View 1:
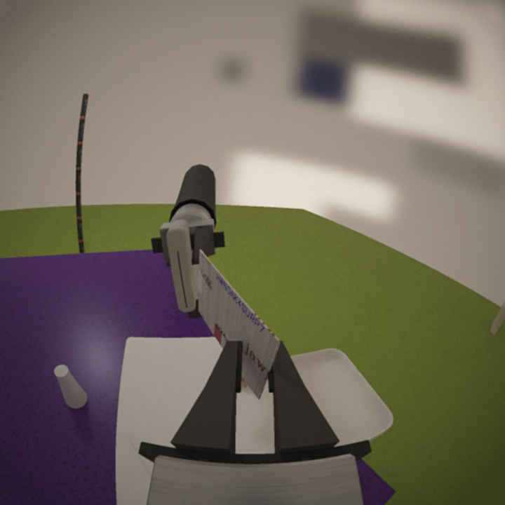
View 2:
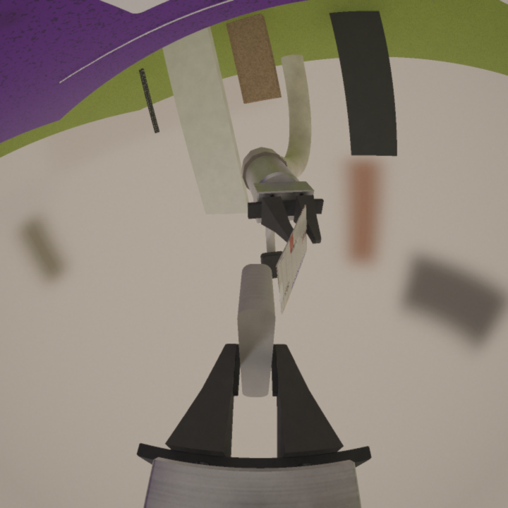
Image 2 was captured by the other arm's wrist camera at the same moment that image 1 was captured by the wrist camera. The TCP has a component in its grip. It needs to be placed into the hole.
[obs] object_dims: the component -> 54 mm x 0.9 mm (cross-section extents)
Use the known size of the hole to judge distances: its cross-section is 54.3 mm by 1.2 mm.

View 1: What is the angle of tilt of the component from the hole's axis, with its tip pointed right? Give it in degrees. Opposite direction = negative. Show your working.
Tip at (199, 282)
50 mm back along its center line: (232, 329)
If it were straight, that would be at (198, 324)
The difference has a component of 36.1 px right
At about 1.78 px/mm, that's 36.1 / 1.78 = 20.3 mm
Its rear end leans asin(20.3 / 50) = 24° that way, so its tip points left
Final answer: -24
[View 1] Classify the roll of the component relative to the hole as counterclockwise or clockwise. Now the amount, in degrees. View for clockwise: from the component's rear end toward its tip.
clockwise, 6 deg
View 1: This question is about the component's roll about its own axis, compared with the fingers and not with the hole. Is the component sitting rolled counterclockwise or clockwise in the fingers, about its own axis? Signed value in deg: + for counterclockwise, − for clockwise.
-10
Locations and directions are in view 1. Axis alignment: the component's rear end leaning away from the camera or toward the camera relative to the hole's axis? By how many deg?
away, 7 deg
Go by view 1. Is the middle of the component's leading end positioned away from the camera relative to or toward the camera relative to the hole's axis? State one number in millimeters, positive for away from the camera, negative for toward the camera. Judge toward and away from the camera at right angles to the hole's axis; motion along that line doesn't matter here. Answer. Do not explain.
-16.1
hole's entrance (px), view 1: (182, 281)
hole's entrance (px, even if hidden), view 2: (256, 308)
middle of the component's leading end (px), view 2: (279, 292)
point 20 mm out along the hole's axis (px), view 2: (256, 288)
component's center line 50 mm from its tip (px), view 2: (297, 250)
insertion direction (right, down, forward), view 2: [-0.03, 0.48, -0.88]
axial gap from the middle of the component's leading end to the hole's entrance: 30.6 mm
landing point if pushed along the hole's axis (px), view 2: (282, 323)
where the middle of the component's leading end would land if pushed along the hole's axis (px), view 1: (199, 266)
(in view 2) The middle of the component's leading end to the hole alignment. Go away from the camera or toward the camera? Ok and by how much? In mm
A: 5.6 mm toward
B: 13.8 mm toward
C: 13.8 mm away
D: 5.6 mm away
B
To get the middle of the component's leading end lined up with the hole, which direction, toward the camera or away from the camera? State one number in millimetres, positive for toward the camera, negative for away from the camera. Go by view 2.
13.8
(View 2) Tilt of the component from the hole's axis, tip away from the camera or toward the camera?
away
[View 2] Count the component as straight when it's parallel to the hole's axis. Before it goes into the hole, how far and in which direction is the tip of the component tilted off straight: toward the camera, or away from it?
10° away from the camera
